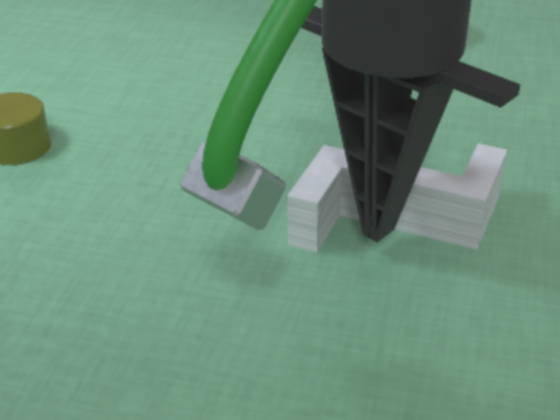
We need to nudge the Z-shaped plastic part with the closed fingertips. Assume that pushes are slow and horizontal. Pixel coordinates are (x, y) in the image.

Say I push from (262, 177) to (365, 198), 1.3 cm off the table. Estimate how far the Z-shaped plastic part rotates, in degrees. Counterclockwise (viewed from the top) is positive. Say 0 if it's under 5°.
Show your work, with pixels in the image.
In the image, it goes mostly right.
The center of mass is at (399, 196). Projected to the push's height, it's at (399, 201).
The push's line passes through the center of mass.
Pushing right, through the center of mass, slides it with almost no turn.
Answer: 0
